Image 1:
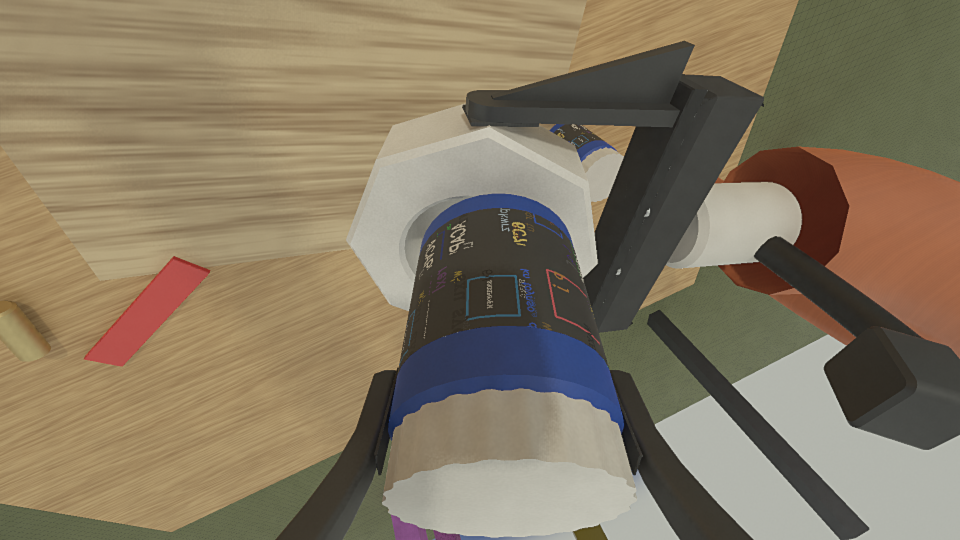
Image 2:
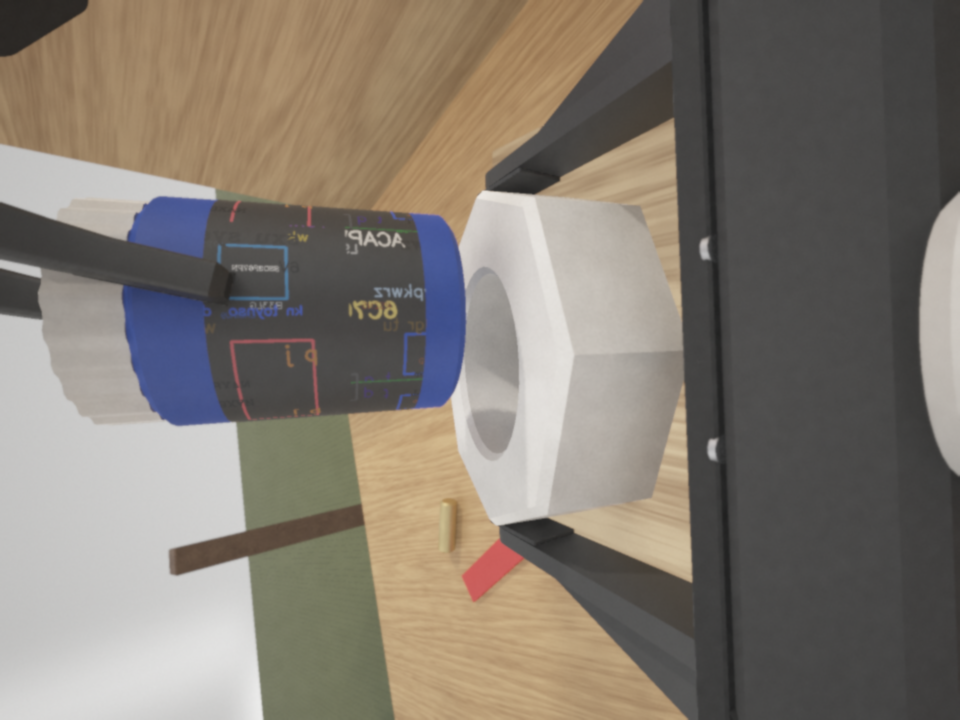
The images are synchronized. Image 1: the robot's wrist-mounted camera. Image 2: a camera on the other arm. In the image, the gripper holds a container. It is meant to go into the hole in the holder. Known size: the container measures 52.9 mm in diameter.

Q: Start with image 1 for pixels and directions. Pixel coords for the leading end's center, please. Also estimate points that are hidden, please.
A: [496, 255]
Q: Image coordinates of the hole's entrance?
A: [471, 258]
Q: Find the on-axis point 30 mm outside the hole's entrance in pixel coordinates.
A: [468, 314]
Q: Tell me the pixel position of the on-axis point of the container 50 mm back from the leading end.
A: [502, 382]
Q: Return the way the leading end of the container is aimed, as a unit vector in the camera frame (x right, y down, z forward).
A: [0.00, -0.68, 0.73]
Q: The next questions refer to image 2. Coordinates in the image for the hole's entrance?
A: [482, 363]
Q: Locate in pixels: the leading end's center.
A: [440, 313]
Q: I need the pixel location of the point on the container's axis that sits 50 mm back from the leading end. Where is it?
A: [243, 314]
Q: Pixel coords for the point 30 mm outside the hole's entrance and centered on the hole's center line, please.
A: [383, 368]
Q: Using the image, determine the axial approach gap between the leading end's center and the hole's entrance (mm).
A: 14.3 mm
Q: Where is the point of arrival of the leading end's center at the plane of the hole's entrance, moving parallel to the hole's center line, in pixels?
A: [488, 312]
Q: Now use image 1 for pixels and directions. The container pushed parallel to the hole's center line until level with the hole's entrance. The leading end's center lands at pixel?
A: [495, 231]
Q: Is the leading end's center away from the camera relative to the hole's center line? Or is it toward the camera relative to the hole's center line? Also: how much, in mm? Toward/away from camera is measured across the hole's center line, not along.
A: Toward, 14.2 mm
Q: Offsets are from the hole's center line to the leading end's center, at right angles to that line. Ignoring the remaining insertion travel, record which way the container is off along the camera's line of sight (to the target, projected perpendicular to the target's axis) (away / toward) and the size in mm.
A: Toward, 14.2 mm
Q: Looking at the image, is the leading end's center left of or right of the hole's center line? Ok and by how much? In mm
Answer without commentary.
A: Right, 9.2 mm
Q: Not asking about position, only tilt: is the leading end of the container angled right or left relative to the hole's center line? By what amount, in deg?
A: Left, 1°
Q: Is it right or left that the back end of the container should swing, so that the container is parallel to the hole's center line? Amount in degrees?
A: Left, 1°
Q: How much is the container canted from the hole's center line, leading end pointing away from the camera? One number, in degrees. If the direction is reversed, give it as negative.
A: 0
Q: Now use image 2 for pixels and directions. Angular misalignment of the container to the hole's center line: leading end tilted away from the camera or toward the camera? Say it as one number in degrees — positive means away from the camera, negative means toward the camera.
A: 1
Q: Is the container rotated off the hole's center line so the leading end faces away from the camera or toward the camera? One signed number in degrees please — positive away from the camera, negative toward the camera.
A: 1
